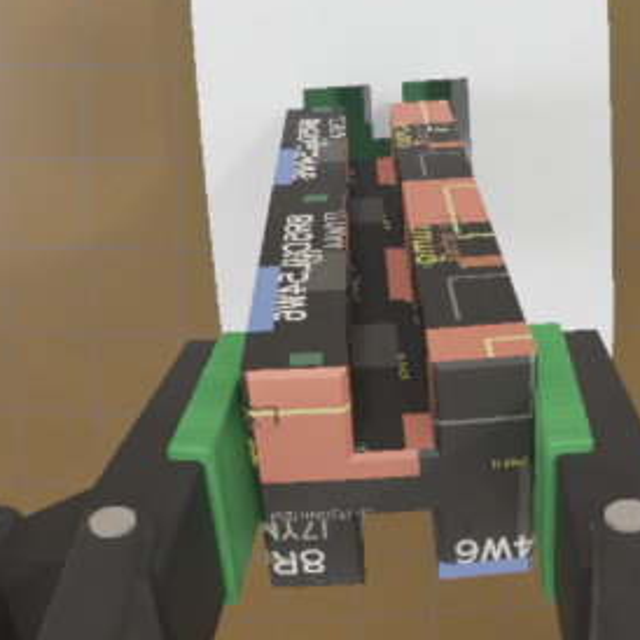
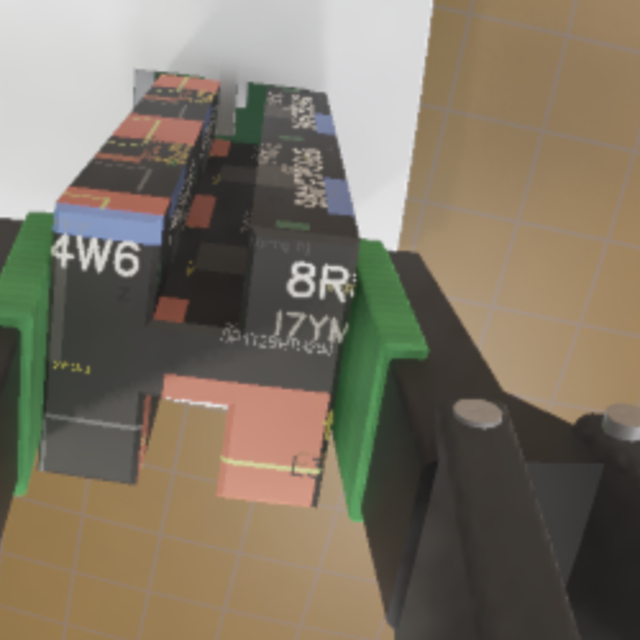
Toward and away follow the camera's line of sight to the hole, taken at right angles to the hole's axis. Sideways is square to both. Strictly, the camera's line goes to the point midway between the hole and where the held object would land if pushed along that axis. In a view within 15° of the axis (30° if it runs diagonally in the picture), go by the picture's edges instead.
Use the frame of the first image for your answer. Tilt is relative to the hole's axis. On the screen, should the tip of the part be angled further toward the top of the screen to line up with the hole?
No

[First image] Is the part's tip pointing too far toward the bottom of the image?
No

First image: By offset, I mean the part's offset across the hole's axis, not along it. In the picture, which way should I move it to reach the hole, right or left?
right

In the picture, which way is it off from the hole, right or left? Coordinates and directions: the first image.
left

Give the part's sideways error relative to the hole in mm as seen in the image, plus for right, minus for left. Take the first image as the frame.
-4.9 mm

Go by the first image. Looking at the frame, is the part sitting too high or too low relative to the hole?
Too low

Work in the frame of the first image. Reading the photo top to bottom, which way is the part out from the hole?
Toward the bottom

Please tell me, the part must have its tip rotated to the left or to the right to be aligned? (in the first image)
To the left.

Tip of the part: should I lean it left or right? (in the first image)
Left.

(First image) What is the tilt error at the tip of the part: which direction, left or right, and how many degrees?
Right, 4°
